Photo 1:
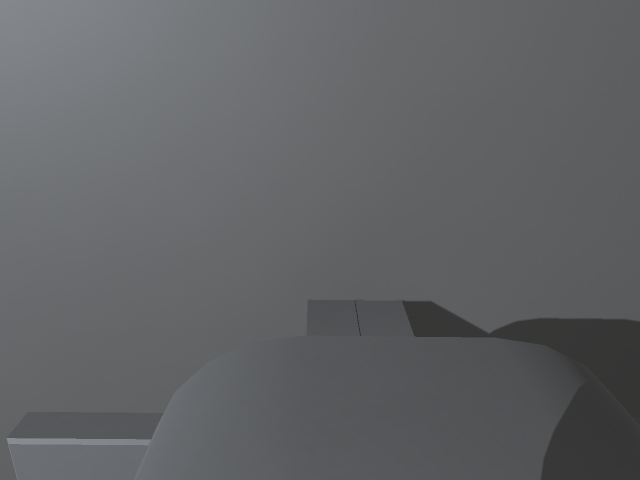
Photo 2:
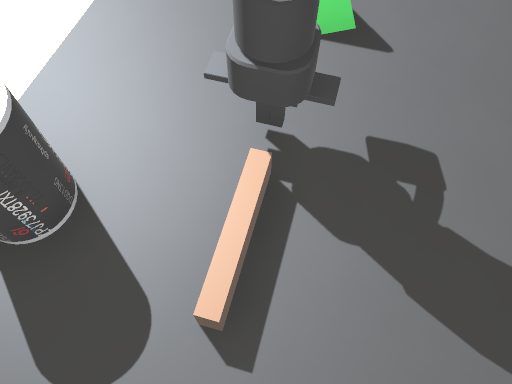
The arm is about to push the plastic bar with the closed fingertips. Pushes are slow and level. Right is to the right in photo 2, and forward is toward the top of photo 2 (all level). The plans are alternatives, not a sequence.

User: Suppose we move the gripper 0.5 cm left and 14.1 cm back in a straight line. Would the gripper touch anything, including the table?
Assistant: Yes.

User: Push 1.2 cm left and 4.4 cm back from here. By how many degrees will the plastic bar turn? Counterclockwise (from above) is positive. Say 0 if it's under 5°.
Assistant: 0

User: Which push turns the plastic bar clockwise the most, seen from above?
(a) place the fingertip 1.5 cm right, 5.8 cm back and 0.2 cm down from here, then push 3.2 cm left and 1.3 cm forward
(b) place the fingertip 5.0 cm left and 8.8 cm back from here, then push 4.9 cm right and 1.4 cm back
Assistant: (b)

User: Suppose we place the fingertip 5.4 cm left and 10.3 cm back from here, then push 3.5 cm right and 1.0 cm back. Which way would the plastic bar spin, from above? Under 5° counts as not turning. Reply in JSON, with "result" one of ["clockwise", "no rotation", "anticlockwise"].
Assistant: {"result": "anticlockwise"}

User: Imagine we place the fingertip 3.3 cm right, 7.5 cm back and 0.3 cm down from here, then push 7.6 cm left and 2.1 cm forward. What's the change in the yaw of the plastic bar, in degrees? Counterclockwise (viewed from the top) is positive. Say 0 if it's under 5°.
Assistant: 35

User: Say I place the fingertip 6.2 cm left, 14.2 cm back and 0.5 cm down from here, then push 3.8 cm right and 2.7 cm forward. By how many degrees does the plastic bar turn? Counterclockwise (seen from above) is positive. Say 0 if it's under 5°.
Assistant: 22

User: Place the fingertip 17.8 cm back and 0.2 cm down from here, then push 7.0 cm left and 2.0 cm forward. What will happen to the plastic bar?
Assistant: It slides, and turns clockwise by about 30° (seen from above).

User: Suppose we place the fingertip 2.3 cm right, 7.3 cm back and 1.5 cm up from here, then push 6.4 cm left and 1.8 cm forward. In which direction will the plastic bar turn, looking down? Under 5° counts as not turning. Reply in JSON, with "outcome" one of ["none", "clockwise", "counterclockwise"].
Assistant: {"outcome": "counterclockwise"}

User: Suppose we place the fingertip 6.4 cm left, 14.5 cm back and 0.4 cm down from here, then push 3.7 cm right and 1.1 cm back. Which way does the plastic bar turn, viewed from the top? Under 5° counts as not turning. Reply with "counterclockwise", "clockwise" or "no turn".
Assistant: counterclockwise
